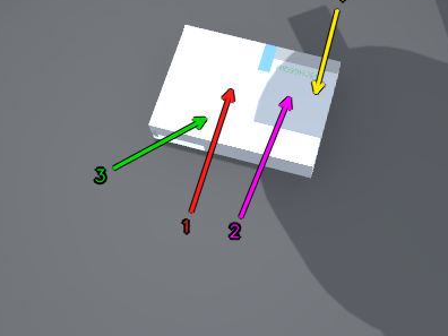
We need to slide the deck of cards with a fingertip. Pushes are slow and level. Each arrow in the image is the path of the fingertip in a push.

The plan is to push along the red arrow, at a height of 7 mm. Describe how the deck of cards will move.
It slides, and turns clockwise by about 25° (seen from above).

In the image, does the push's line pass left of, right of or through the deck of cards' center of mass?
Left of it

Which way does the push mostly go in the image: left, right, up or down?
up

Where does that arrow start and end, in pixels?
From [191, 211] to [230, 90]
